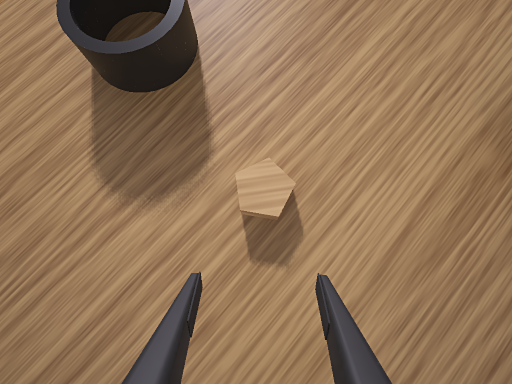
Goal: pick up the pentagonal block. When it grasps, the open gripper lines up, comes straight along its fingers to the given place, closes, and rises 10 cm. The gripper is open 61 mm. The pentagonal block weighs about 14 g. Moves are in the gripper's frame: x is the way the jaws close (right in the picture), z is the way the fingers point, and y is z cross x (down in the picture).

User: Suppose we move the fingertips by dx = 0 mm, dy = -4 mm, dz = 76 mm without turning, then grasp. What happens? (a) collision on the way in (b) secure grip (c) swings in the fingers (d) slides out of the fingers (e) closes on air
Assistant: b

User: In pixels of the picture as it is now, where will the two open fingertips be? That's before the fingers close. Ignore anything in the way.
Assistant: (218, 198) and (299, 199)
